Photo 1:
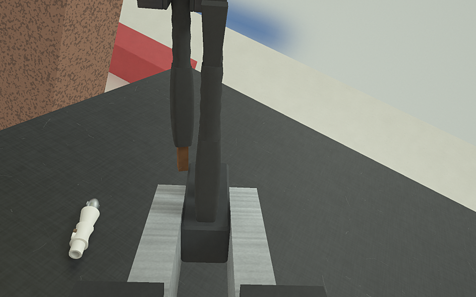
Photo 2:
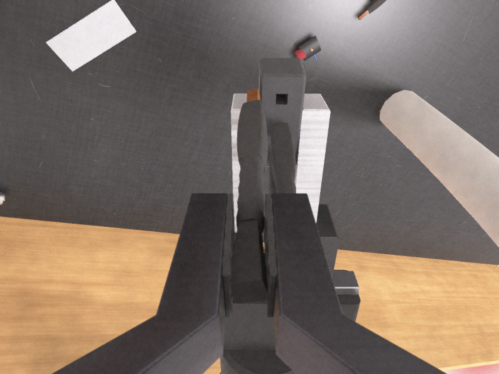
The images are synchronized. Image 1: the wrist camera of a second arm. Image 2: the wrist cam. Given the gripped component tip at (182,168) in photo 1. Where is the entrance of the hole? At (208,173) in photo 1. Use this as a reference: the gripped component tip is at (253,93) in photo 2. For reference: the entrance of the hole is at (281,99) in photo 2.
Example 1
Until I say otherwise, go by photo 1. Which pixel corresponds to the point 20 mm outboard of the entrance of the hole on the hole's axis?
(210,129)

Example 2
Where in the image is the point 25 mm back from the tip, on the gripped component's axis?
(182,112)

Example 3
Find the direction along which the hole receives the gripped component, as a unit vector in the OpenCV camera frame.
[-0.07, 0.86, 0.50]

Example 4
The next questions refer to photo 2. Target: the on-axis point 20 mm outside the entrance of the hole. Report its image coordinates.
(285,127)

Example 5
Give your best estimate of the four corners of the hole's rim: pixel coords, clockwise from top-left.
(276,93), (287,93), (287,104), (275,104)

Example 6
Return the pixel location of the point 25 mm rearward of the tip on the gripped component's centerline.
(252,129)

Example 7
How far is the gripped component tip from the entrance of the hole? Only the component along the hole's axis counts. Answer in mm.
0 mm

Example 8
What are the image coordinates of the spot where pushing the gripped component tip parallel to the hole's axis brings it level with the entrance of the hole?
(253,93)

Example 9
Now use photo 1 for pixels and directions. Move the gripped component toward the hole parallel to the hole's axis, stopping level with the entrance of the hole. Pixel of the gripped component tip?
(182,169)

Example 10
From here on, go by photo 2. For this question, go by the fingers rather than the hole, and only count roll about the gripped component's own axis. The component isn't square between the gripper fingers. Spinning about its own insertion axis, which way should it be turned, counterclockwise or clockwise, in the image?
clockwise

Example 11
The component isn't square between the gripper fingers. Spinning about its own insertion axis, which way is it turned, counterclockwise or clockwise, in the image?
counterclockwise

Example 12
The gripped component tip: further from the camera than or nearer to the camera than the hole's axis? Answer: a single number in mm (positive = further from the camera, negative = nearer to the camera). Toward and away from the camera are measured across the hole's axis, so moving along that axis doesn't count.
-3

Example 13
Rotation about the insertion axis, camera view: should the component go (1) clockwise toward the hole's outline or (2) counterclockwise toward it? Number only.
1

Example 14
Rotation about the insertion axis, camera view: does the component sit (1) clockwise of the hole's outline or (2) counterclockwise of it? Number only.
2

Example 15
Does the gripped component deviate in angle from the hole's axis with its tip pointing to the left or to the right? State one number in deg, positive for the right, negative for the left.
1

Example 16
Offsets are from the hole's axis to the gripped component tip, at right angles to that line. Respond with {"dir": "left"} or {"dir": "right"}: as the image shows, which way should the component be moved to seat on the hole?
{"dir": "right"}
